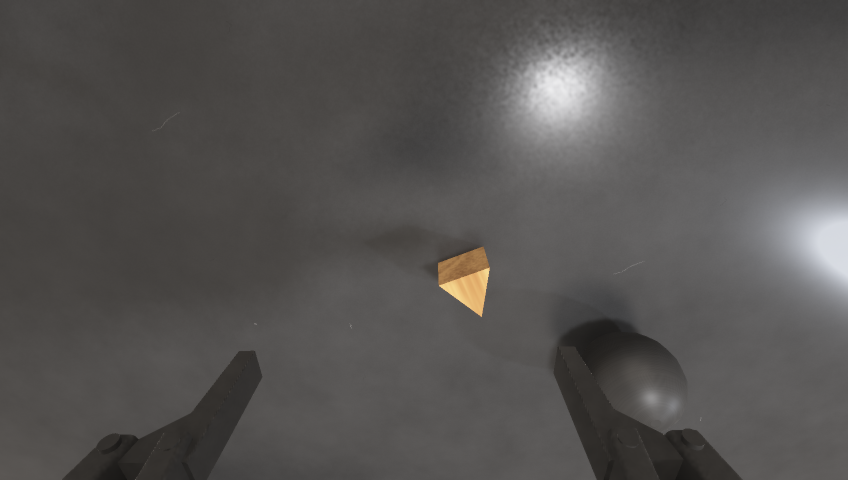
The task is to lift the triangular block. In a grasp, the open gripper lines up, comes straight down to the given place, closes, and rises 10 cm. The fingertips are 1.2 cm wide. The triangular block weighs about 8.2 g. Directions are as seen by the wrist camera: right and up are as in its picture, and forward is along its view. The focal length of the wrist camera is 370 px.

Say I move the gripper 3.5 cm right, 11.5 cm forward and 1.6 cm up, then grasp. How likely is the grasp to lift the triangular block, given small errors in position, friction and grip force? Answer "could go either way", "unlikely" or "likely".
could go either way

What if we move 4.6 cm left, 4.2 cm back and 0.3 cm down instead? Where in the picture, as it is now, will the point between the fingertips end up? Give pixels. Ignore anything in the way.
[187, 437]

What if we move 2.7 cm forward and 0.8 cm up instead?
[409, 321]

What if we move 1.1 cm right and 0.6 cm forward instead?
[438, 356]

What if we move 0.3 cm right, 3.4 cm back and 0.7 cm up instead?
[413, 378]
